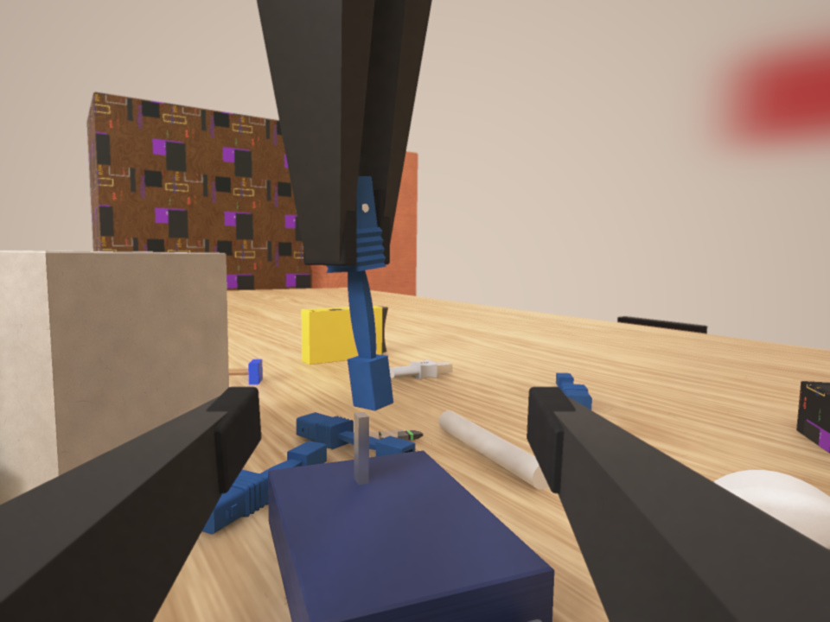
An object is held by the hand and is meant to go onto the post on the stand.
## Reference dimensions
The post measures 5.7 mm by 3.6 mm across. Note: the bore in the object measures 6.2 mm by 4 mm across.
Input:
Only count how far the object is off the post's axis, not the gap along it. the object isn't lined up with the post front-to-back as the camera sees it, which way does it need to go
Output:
back, away from the camera

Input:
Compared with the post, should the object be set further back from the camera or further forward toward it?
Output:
Further back

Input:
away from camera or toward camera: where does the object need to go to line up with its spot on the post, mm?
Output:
away from camera, 10 mm

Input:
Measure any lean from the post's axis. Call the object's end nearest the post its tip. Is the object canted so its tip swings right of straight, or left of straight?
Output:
Right

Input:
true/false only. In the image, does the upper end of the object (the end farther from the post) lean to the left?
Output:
true

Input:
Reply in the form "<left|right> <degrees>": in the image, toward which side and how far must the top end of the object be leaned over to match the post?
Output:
right 7

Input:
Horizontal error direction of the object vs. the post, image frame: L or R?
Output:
R

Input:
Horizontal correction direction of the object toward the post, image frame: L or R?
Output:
L
